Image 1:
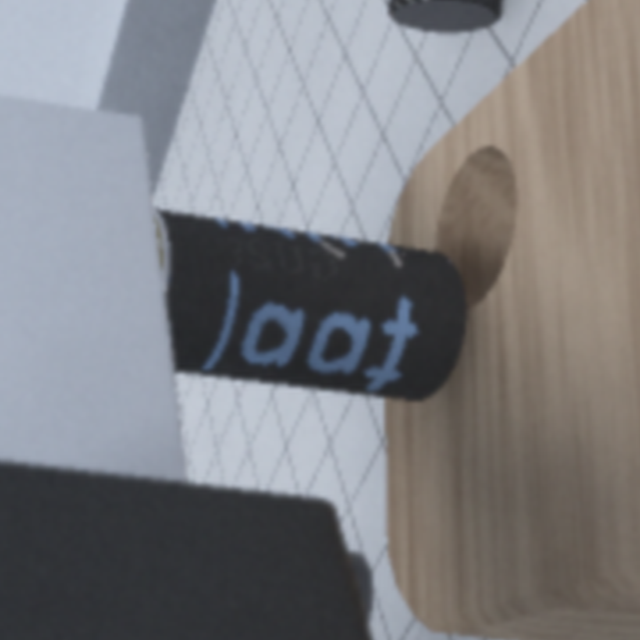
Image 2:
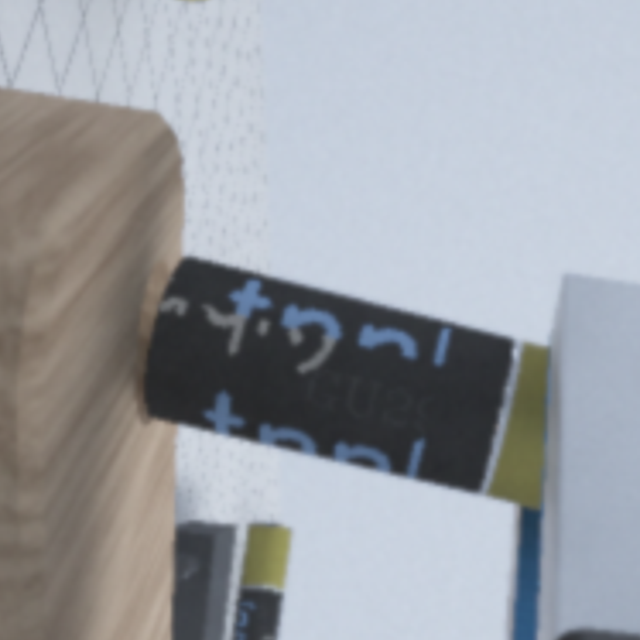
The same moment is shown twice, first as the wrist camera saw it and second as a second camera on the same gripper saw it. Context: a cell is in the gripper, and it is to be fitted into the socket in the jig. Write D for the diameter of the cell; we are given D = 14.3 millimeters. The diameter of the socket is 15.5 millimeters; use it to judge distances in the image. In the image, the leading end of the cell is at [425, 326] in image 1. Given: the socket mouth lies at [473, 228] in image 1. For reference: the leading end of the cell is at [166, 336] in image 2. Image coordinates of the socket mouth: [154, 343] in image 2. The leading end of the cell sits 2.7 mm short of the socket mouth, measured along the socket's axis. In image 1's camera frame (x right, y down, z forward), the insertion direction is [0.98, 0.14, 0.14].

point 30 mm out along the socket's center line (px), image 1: [163, 178]
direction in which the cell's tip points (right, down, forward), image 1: [0.96, 0.12, 0.25]
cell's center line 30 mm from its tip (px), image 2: [509, 419]
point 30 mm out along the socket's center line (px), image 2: [478, 385]
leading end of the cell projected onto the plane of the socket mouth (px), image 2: [133, 331]
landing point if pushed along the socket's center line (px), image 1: [452, 330]

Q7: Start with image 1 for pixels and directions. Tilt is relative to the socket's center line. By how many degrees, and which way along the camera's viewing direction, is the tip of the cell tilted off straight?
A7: 6.5° away from the camera

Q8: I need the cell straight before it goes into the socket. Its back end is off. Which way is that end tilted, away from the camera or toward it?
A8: Toward the camera.

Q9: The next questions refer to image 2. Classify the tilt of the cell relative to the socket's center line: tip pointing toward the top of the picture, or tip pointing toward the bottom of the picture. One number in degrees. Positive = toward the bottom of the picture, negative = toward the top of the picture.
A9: -6.5

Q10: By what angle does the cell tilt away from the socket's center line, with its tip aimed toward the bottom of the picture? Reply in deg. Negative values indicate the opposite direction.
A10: -6.5
